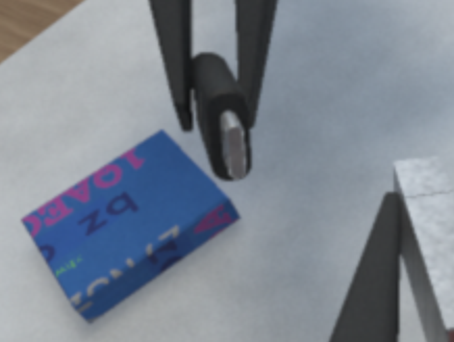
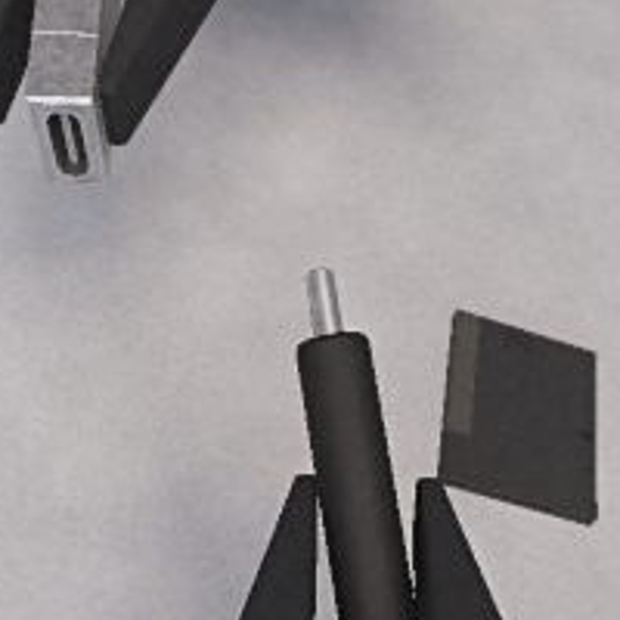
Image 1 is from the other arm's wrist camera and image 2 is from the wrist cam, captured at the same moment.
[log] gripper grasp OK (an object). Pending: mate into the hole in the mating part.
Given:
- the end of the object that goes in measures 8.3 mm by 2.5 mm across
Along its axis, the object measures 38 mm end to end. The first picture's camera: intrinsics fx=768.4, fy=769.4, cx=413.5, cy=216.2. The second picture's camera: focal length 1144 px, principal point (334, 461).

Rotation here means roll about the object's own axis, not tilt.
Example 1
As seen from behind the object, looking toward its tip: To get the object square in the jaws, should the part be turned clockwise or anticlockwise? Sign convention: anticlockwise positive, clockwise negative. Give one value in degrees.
-1
